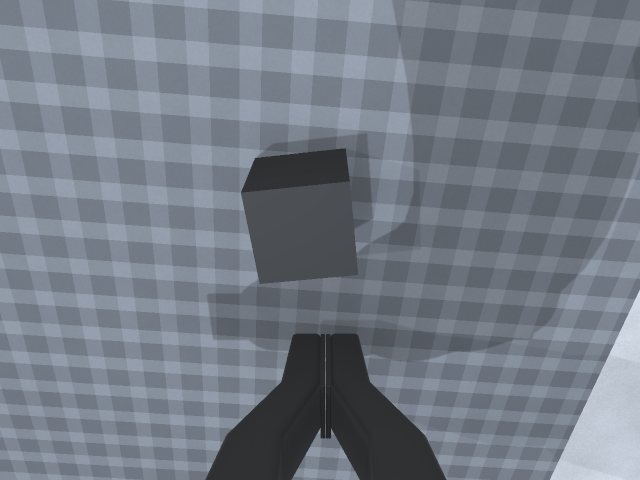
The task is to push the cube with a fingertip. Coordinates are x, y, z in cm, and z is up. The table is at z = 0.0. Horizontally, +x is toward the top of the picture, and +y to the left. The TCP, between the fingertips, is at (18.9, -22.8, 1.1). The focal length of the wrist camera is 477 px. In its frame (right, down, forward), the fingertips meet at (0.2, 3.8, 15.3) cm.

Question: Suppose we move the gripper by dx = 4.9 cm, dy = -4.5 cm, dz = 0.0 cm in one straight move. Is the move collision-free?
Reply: Yes.

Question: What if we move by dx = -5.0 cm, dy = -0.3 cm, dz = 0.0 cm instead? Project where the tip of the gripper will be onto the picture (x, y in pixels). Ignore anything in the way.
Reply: (332, 463)

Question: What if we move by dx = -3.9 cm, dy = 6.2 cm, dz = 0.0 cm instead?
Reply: (151, 441)

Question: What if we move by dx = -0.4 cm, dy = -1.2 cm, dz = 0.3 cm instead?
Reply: (364, 374)
